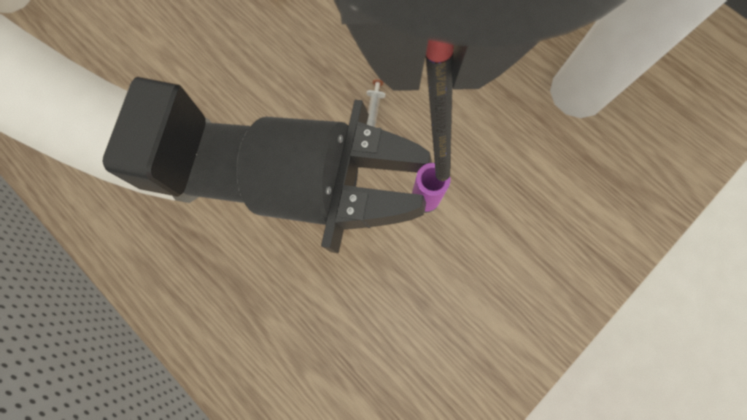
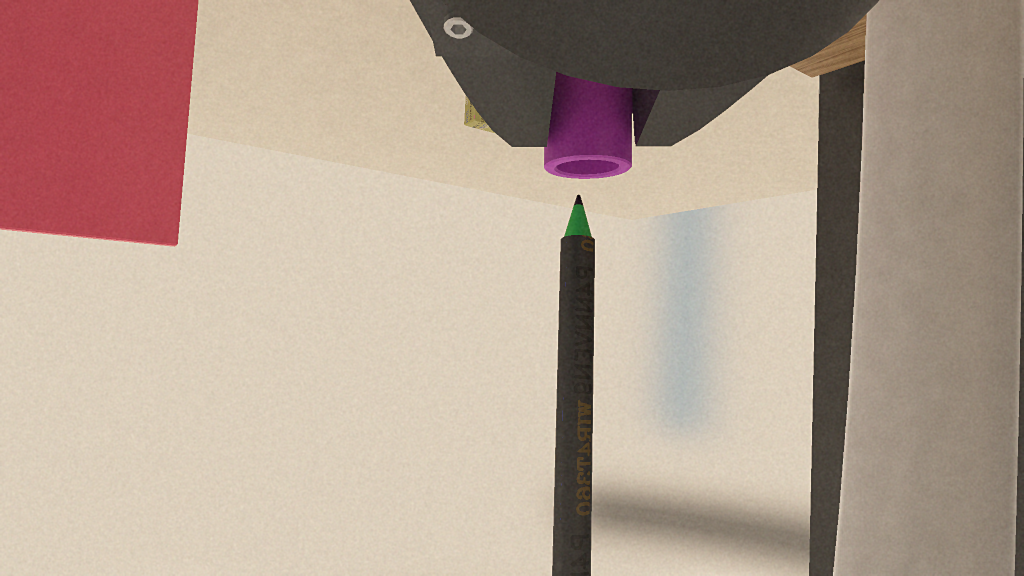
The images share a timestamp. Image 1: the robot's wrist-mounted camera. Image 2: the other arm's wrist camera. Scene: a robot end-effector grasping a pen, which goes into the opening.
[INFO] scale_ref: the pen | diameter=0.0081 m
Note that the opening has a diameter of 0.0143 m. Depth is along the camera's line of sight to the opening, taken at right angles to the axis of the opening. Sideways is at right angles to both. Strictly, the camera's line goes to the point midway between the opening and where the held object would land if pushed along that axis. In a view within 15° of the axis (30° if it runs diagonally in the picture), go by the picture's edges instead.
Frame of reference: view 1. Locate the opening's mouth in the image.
(433, 178)
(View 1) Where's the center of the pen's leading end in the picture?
(443, 180)
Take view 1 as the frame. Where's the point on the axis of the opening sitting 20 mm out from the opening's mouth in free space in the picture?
(438, 167)
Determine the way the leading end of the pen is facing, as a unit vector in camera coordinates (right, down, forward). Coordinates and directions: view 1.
[0.17, 0.23, 0.96]
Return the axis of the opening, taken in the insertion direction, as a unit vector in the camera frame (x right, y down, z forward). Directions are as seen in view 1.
[0.02, 0.23, 0.97]
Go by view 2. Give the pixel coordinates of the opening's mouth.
(587, 168)
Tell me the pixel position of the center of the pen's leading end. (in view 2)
(578, 195)
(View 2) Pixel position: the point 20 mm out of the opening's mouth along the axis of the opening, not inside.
(586, 255)
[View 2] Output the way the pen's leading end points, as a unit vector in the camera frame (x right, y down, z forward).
[0.04, -0.98, 0.20]
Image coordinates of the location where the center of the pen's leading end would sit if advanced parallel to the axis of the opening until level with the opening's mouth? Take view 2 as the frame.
(578, 174)
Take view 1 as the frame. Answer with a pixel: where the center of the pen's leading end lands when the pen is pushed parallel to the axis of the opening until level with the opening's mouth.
(441, 182)
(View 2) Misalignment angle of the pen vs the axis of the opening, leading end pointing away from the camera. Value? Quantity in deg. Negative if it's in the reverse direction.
9
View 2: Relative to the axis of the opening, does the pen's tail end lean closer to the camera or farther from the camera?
Closer
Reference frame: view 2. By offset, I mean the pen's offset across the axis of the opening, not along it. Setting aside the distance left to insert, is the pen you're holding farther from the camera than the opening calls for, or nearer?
Farther
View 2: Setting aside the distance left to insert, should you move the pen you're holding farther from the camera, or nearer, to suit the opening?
Nearer
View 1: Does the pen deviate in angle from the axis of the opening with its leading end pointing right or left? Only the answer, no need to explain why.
Right
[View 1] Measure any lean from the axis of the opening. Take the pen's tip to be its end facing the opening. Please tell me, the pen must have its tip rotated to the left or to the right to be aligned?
To the left.
